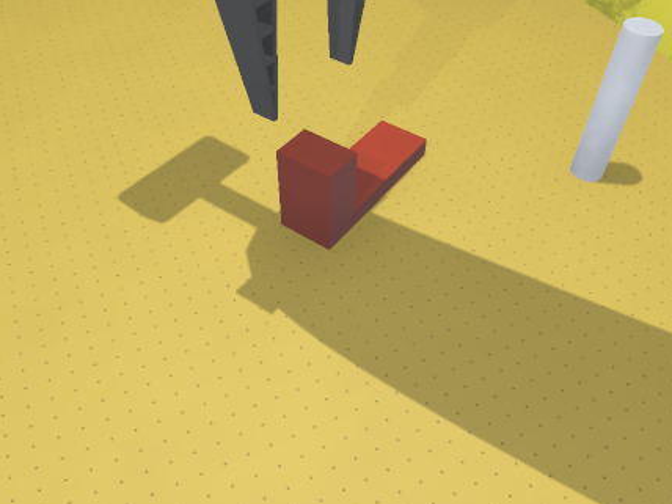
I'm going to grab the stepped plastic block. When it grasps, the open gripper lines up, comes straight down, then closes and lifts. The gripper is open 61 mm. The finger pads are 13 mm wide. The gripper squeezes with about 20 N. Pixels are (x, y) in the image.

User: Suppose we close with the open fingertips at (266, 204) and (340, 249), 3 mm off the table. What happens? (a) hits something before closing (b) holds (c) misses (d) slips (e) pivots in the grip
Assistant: b
